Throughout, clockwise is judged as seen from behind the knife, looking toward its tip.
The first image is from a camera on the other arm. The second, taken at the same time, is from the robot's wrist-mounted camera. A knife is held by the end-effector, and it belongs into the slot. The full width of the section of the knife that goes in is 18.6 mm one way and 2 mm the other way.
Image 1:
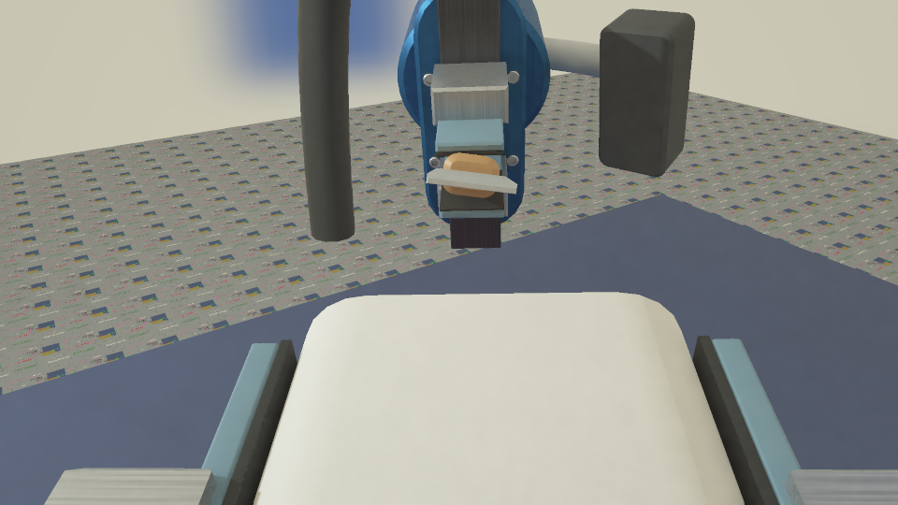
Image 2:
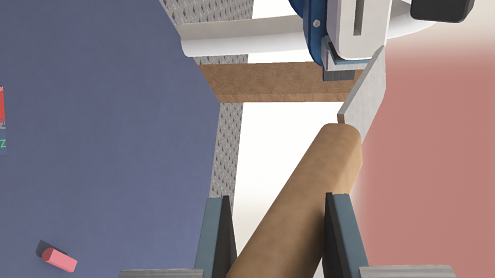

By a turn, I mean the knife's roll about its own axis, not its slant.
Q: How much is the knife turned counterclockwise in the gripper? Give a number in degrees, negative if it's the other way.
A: 9.3
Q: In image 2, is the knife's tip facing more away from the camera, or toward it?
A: away
